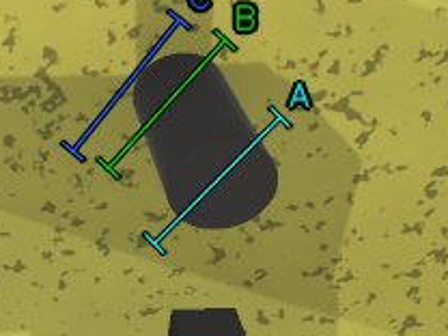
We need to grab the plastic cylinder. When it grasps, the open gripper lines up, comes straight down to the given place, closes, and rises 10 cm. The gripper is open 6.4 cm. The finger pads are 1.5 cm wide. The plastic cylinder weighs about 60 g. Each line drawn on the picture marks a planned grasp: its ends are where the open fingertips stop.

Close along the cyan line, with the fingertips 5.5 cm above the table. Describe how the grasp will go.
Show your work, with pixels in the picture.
Open fingertips: [154, 243] and [280, 117]
Way in: clear.
The fingers overlap it by 0.6 cm from their tips.
Width at the pads: 3.6 cm
Once gripped, the pads press on it head-on.
Weight: about 60 g
Center of mass: [198, 135], 0.2 cm horizontally from the middle of where it's gripped
The pads can hold that.
Answer: It's held firmly, and lifts cleanly.
